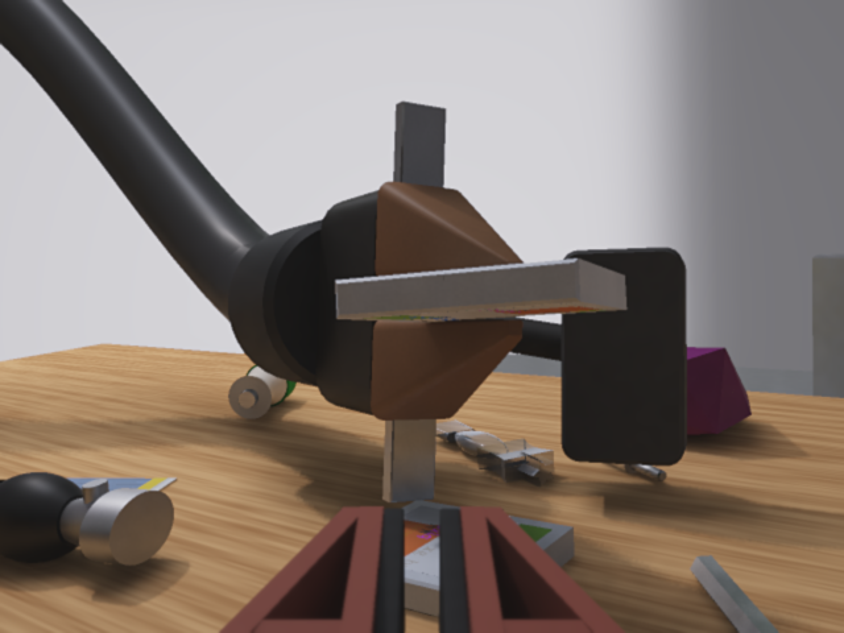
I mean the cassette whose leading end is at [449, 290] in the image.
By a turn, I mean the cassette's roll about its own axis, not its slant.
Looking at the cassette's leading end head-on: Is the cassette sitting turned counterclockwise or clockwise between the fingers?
Counterclockwise
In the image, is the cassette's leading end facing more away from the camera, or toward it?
Toward
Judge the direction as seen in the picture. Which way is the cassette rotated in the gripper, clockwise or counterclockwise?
Counterclockwise
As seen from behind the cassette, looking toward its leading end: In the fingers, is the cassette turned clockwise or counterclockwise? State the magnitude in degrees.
Clockwise, 5.0°
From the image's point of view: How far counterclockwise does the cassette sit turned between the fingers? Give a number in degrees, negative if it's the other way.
5.0
